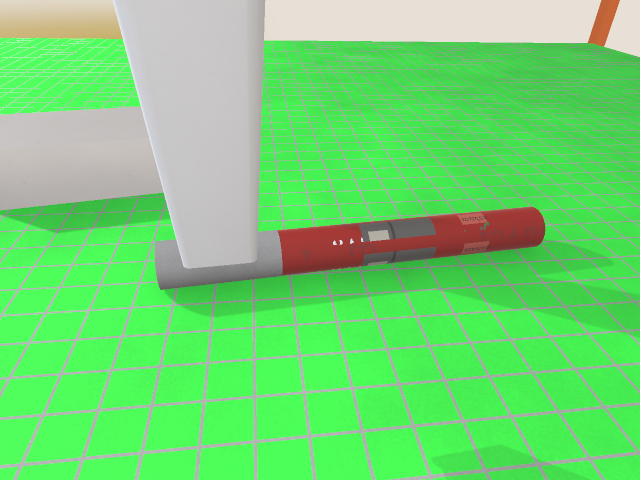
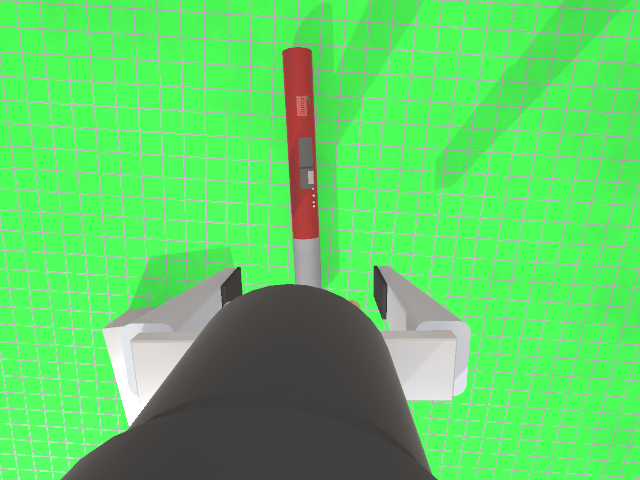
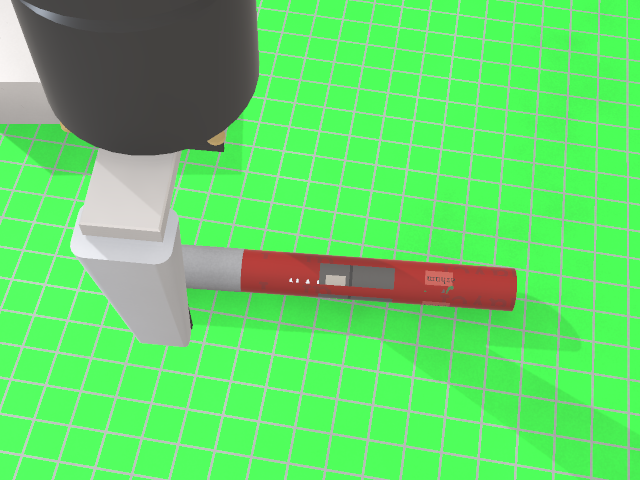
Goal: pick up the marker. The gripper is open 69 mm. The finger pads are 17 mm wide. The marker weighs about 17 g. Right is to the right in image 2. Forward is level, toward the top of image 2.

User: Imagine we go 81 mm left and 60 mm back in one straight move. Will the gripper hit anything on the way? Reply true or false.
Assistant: false
